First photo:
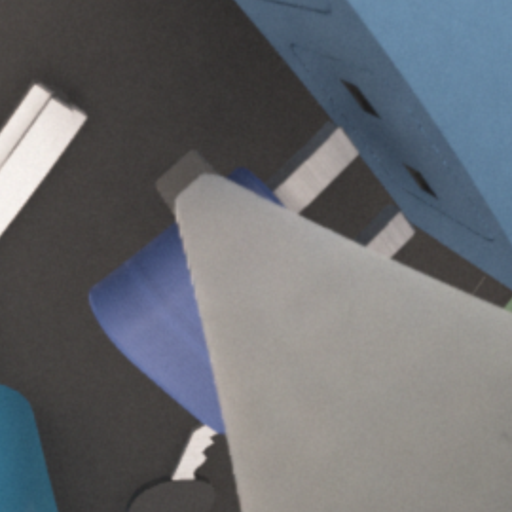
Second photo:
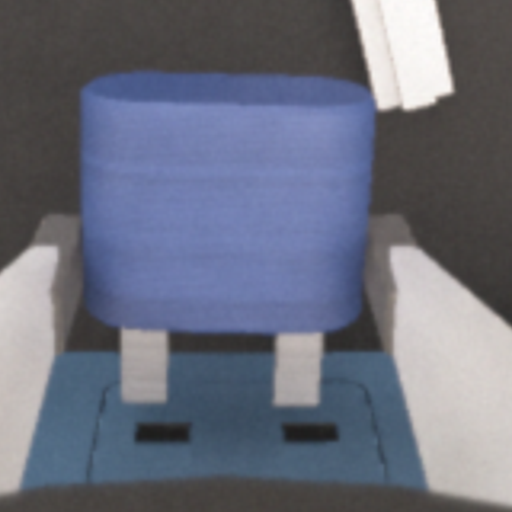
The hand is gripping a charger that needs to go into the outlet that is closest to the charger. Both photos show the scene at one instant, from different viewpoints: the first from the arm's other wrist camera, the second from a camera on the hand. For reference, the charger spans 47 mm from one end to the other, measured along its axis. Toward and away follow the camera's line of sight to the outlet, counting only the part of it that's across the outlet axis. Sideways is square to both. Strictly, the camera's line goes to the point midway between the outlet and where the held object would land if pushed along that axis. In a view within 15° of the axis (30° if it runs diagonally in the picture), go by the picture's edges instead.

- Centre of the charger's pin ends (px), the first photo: [376, 178]
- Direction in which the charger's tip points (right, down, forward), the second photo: [-0.03, 0.96, 0.28]
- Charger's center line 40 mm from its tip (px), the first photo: [192, 342]
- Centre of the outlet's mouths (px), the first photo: [392, 141]
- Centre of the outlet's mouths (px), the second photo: [236, 433]
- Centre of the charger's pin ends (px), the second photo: [219, 399]
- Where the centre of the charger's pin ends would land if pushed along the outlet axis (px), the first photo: [400, 151]
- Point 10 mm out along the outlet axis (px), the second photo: [237, 374]
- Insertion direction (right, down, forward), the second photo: [0.00, 0.97, 0.25]
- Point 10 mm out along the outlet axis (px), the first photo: [350, 186]
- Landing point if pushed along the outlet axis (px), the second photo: [220, 434]
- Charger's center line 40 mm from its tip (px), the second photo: [227, 138]
